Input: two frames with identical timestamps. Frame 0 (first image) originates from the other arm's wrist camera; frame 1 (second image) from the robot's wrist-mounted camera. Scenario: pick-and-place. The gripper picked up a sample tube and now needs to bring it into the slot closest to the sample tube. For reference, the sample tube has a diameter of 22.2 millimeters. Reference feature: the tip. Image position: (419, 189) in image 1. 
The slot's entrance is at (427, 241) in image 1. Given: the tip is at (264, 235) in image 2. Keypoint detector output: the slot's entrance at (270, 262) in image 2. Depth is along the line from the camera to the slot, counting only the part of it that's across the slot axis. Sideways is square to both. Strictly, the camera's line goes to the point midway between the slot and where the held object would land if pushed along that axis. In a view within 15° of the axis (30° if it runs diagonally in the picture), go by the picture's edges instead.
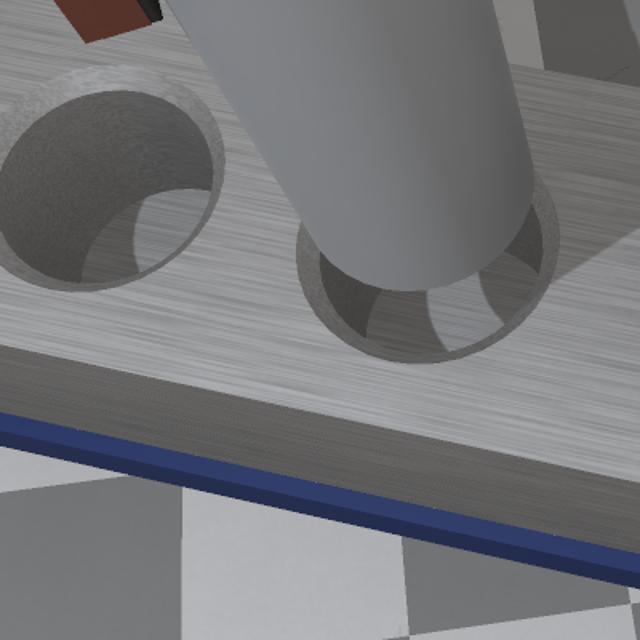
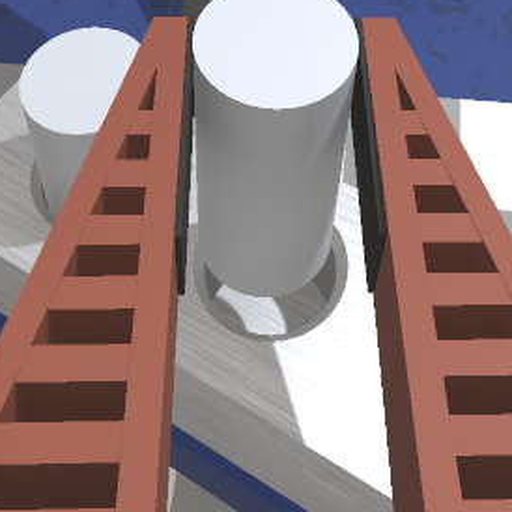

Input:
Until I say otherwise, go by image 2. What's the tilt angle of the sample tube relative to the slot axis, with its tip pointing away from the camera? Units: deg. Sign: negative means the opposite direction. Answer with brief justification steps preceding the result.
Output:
Tip at (264, 235)
50 mm back along its center line: (275, 41)
If it were straight, that would be at (266, 41)
The difference has a component of 0.3 px away from the camera
At about 5.87 px/mm, that's 0.3 / 5.87 = 0.1 mm
Its back end leans asin(0.1 / 50) = 0° that way
Answer: 0

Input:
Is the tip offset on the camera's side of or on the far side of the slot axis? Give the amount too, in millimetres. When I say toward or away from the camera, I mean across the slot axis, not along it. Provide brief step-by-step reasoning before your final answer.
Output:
Image 2: tip at (264, 235), slot at (270, 262)
Image 1: tip at (419, 189), slot at (427, 241)
Let g be the gap along the axis, d the offset away from image 2's camera, and s the offset to the right in image 2
s ≈ -1.1 mm
In image 2 it looks 4.2 mm out along the axis: 0.46 g + 0.89 d + 0.01 s = 4.2
In image 1 it looks 4.8 mm out along the axis: 0.5 g - 0.86 d + 0.09 s = 4.8
Solving: g = 9.5 mm, d = -0.2 mm
Answer: camera's side, 0.2 mm

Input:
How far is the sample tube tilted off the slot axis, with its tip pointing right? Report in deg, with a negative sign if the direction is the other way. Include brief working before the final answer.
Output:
Tip at (264, 235)
50 mm back along its center line: (275, 41)
If it were straight, that would be at (266, 41)
The difference has a component of 9.0 px right
At about 7.48 px/mm, that's 9.0 / 7.48 = 1.2 mm
Its back end leans asin(1.2 / 50) = 1° that way, so its tip points left
Answer: -1
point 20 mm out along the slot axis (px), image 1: (385, 132)
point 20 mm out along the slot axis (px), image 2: (271, 200)
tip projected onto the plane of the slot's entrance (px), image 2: (264, 263)
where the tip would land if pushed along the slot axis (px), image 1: (437, 237)
